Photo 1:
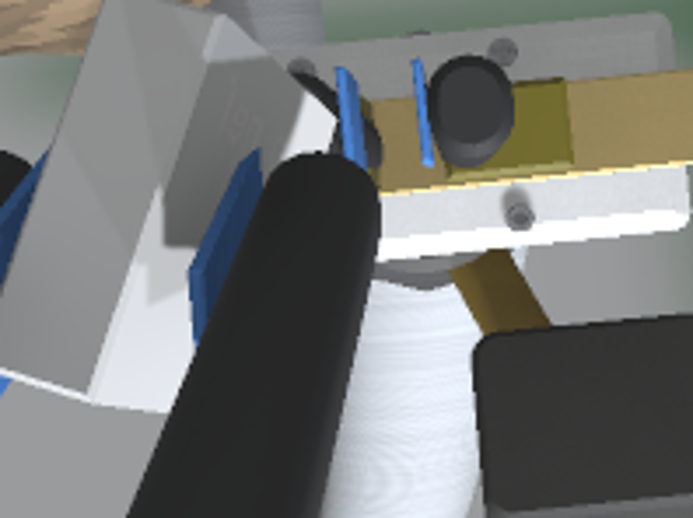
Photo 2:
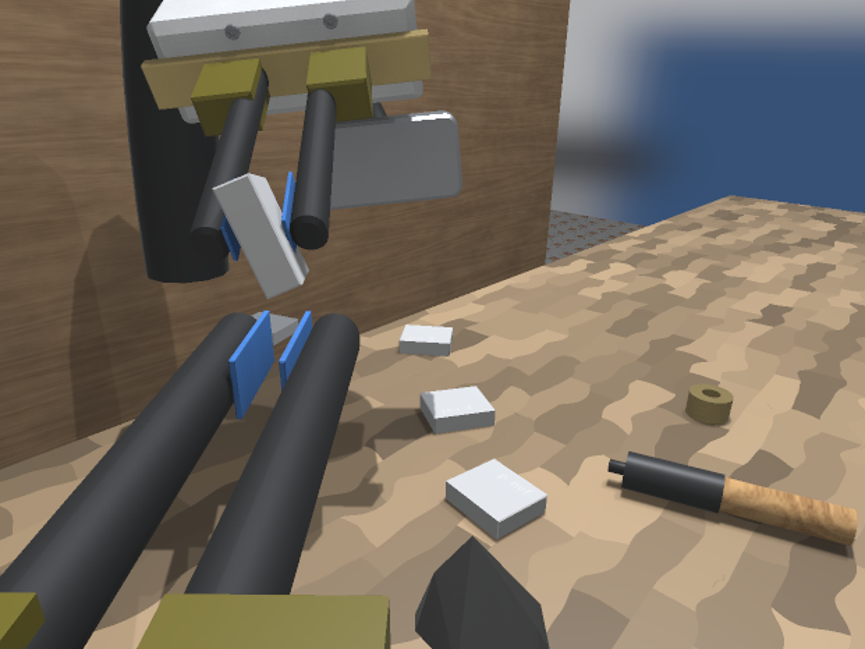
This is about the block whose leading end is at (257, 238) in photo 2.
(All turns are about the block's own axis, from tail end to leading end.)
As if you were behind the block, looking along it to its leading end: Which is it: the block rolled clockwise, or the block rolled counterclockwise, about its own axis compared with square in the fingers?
Clockwise
